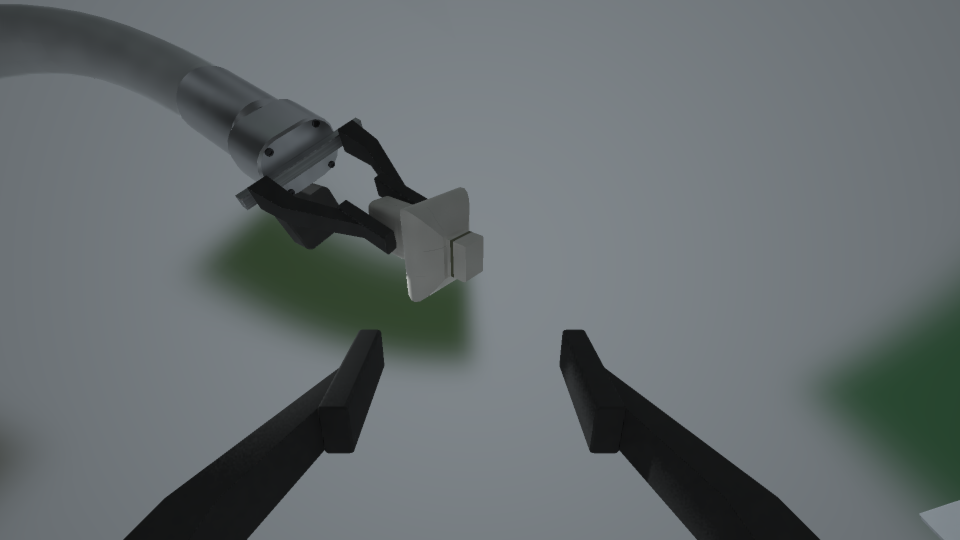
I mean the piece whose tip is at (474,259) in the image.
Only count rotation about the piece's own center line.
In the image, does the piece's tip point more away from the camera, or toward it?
toward
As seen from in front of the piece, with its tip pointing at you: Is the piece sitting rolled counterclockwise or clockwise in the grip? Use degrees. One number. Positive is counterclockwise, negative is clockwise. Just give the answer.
-20
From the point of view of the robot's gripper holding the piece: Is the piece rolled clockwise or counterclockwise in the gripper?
counterclockwise
